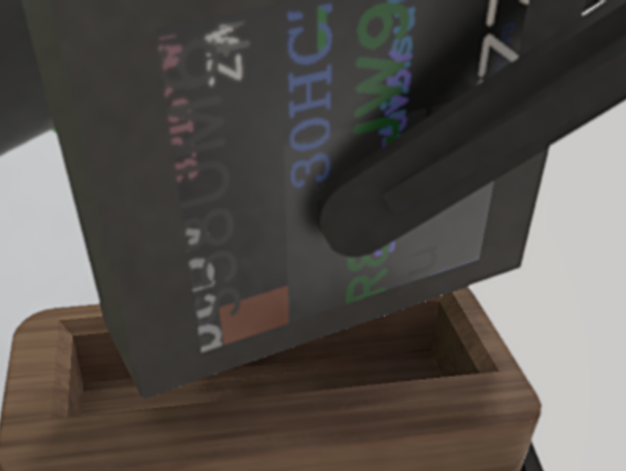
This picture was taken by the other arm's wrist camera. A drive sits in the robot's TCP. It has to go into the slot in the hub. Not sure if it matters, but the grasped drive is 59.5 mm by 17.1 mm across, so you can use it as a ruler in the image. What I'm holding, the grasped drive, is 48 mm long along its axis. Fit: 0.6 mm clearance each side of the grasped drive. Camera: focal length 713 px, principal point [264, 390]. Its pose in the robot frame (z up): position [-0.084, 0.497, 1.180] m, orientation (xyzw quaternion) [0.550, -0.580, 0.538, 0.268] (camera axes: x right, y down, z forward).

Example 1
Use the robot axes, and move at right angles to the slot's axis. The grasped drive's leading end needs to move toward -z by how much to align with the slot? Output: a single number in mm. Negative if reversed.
6.2
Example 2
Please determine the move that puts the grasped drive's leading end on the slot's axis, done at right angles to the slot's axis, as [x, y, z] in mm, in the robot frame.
[0.8, 3.0, -6.2]
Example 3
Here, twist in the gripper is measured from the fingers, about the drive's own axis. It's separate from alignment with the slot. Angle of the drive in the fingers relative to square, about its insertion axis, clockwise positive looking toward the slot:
-15.5°
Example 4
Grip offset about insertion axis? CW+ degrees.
-15.5°
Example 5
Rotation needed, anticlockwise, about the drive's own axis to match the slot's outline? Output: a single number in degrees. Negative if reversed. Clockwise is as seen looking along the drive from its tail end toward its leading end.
-16.3
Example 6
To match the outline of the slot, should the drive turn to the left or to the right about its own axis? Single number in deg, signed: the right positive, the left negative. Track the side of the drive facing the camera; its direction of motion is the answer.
-16.3
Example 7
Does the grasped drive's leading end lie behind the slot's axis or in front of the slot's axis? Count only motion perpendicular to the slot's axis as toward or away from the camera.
behind
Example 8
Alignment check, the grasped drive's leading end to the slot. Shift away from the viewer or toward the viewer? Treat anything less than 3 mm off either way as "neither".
neither
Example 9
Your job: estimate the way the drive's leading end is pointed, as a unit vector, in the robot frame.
[-0.48, -0.78, -0.39]
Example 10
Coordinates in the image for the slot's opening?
[270, 344]
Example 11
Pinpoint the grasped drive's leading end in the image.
[318, 299]
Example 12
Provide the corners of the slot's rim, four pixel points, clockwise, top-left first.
[70, 326], [441, 292], [482, 364], [64, 408]
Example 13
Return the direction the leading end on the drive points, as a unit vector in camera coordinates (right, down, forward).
[0.05, 0.72, 0.69]
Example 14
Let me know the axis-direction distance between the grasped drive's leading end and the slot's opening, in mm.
7.8 mm
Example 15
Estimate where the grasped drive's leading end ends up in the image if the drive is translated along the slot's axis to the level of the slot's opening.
[315, 340]
